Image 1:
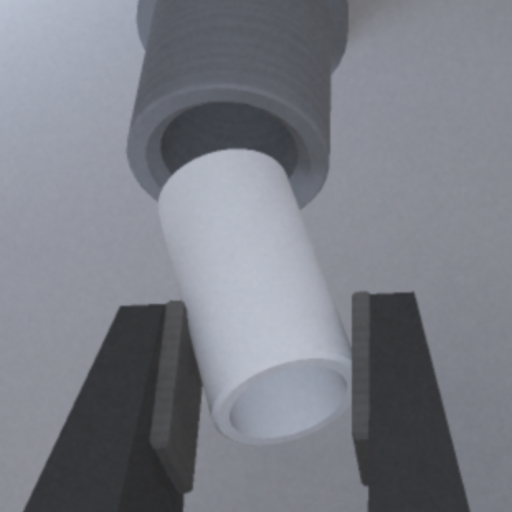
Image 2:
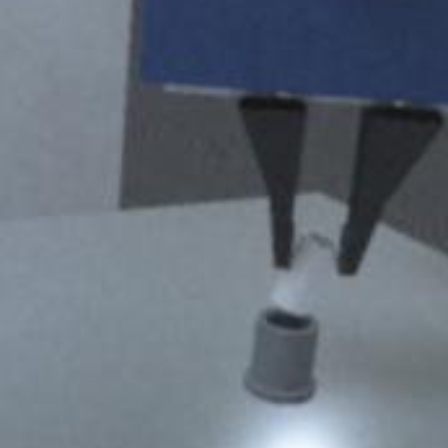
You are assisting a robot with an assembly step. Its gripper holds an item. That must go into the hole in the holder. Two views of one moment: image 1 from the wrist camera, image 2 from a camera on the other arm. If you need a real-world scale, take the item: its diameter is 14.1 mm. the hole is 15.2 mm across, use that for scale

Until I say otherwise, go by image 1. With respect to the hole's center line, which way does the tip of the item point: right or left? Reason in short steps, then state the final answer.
Tip at (224, 198)
20 mm back along its center line: (271, 347)
If it were straight, that would be at (207, 353)
The difference has a component of 63.2 px right
At about 10.7 px/mm, that's 63.2 / 10.7 = 5.9 mm
Its tail end leans asin(5.9 / 20) = 17° that way, so its tip points left
=> left
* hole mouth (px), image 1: (228, 162)
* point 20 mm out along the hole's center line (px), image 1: (212, 307)
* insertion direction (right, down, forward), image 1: [-0.02, -0.74, 0.68]
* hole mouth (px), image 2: (288, 319)
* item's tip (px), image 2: (290, 303)
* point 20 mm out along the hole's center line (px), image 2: (295, 267)
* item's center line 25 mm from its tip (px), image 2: (320, 243)
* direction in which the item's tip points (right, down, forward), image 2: [-0.32, 0.84, 0.43]
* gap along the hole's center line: 5.9 mm
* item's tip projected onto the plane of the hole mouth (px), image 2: (288, 318)
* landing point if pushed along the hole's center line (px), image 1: (228, 159)
